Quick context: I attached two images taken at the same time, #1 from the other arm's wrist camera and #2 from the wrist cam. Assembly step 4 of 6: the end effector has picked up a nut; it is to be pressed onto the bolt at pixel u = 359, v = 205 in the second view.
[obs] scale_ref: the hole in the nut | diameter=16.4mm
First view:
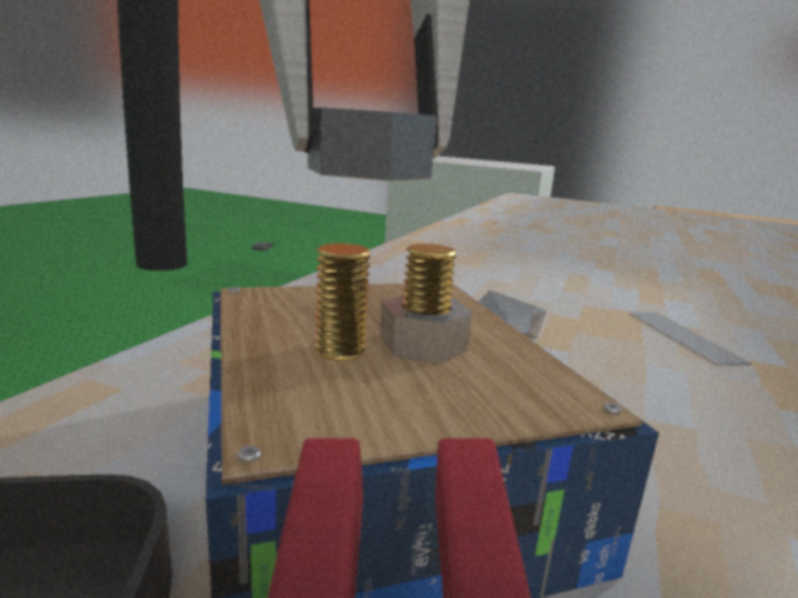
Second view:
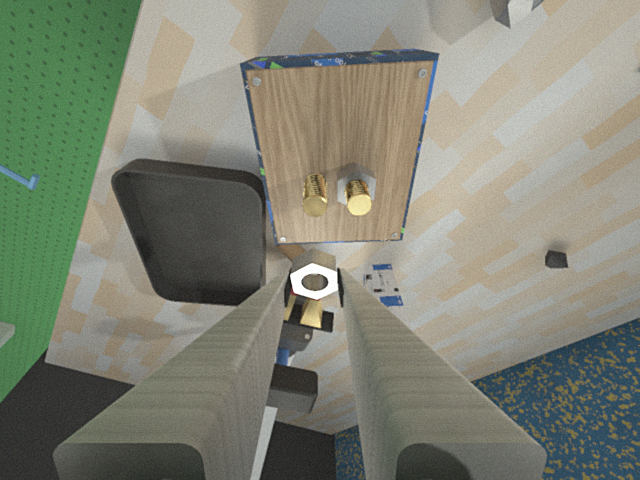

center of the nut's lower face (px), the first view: [368, 174]
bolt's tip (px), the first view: [431, 248]
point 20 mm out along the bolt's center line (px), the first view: [437, 183]
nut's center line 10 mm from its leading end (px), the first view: [370, 128]
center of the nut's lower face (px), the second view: [315, 265]
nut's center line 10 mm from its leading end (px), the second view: [314, 277]
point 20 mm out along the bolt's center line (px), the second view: [363, 224]
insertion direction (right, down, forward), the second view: [0.00, -0.63, 0.78]
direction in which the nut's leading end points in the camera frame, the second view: [0.00, -0.63, 0.78]
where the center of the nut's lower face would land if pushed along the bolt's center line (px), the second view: [315, 241]
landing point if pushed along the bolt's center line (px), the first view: [363, 274]
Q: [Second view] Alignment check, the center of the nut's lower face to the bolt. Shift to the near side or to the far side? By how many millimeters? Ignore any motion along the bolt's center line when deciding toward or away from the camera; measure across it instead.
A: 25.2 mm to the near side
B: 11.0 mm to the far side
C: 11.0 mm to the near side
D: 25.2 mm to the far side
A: A
